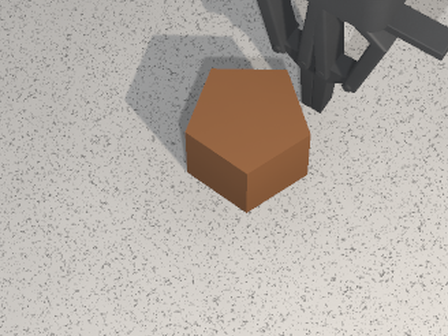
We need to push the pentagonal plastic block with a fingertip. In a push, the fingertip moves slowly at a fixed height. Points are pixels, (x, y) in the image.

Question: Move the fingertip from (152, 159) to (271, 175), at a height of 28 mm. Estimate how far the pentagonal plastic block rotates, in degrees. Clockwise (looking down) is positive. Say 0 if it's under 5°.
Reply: -22
